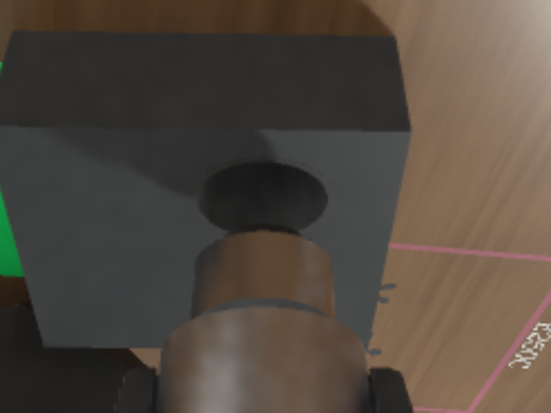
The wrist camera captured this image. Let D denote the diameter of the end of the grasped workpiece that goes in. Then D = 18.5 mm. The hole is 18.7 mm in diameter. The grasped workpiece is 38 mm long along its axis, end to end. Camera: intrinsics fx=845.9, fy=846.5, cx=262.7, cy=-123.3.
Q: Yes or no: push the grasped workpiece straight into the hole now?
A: Yes. It's lined up and straight, so guide it straight in.
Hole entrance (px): (262, 200)
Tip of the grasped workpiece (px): (263, 249)
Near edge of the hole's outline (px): (262, 161)
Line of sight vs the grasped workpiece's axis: 60°
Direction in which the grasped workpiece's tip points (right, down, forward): [0.00, -0.60, 0.80]
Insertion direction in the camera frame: [0.00, -0.60, 0.80]
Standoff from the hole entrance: 7.4 mm
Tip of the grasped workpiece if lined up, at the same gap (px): (262, 249)
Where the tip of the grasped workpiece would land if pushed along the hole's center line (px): (263, 200)
